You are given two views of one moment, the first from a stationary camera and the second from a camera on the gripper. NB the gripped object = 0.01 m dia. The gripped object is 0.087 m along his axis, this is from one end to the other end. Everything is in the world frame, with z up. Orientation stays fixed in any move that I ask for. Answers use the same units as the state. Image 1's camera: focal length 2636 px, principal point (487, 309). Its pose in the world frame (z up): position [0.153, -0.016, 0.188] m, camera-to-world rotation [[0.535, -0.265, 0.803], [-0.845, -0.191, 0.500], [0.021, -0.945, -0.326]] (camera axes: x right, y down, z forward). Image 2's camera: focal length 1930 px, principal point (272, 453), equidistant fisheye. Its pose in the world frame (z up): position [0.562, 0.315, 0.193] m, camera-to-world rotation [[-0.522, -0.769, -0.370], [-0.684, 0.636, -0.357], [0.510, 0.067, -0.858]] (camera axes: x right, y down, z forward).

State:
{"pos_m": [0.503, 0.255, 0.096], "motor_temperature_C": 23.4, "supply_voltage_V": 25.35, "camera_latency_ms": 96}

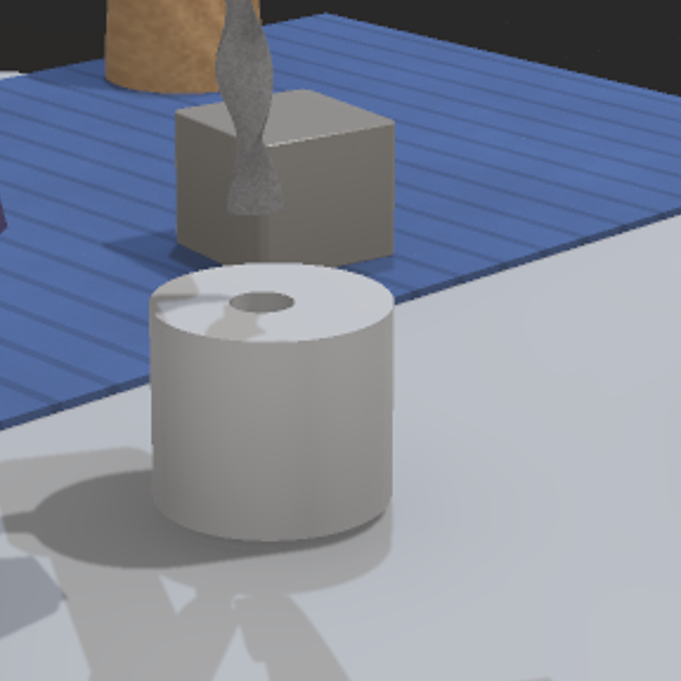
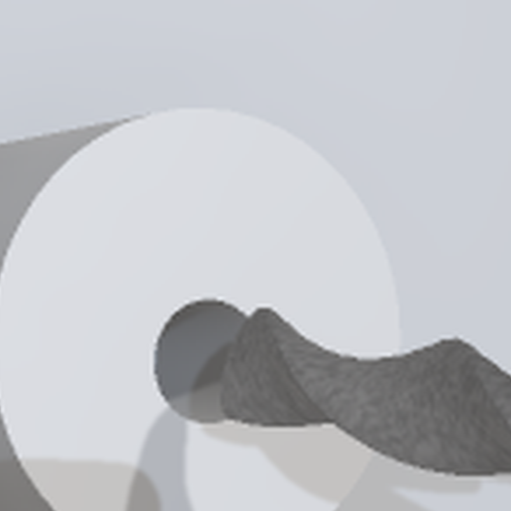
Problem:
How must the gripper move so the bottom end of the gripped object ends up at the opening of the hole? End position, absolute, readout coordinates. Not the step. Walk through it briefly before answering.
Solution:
Now at [0.503, 0.255, 0.096]
Move by [-0.003, -0.004, -0.016]
x: 0.503 - 0.003 = 0.500
y: 0.255 - 0.004 = 0.251
z: 0.096 - 0.016 = 0.080
Answer: [0.500, 0.251, 0.080]

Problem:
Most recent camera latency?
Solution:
96 ms
